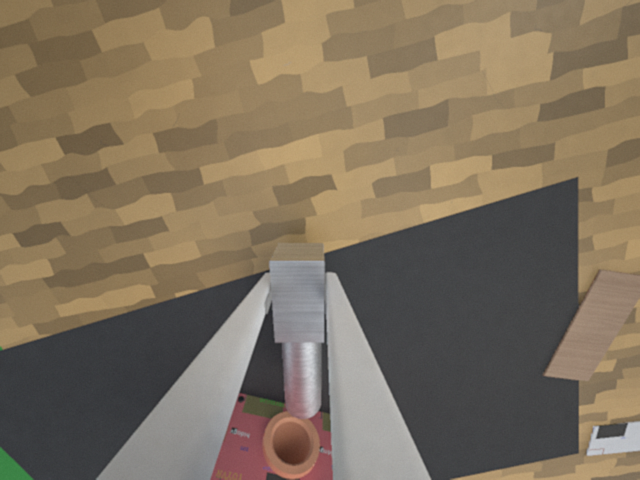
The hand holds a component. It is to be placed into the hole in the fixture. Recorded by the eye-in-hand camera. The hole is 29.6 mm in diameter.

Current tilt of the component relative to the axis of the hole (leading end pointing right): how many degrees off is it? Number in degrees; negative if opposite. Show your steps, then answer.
Leading end at (303, 401)
50 mm back along its center line: (301, 345)
If it were straight, that would be at (324, 347)
The difference has a component of 21.3 px left
At about 1.51 px/mm, that's 21.3 / 1.51 = 14.1 mm
Its tail end leans asin(14.1 / 50) = 16° that way, so its leading end points right
So: +16

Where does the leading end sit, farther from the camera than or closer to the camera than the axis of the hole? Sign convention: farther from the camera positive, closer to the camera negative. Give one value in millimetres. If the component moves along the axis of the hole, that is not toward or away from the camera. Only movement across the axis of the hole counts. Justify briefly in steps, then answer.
Leading end at (303, 401), hole at (292, 439)
Gap along the axis ≈ 35.0 mm
Pushed straight in, it lands at (290, 433)
Its miss has a component of 4.1 px farther from the camera
Scale that way ≈ 1.35 px/mm
Offset = 4.1 / 1.35 = 3.0 mm
So: +3.0

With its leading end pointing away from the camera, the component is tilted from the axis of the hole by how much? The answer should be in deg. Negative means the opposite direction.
+6

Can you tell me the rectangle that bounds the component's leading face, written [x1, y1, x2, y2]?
[285, 385, 321, 418]

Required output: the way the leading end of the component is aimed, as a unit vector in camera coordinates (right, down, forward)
[0.00, 0.95, 0.32]

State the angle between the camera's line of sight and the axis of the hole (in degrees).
35
